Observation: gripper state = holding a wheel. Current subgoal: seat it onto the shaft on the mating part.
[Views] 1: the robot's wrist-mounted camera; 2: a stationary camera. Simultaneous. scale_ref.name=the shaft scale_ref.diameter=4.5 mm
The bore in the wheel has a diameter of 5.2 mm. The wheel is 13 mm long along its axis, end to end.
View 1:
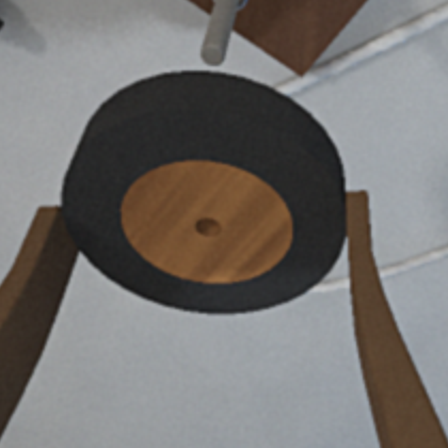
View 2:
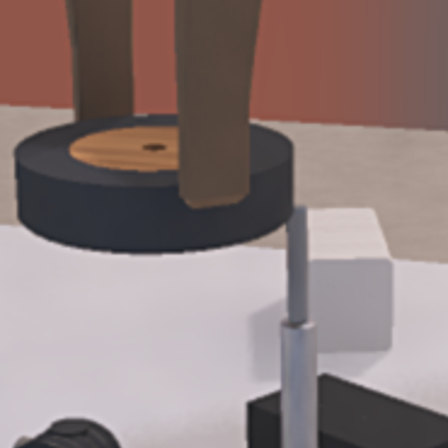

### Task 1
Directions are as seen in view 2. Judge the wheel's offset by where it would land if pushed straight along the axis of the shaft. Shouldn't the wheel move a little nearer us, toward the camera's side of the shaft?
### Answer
No

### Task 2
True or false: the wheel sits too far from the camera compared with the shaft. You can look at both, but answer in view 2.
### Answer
False

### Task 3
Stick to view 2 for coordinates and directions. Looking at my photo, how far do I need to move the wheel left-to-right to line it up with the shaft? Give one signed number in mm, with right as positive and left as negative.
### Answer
+28.5 mm

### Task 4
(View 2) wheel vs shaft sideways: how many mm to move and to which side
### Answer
28.5 mm, right
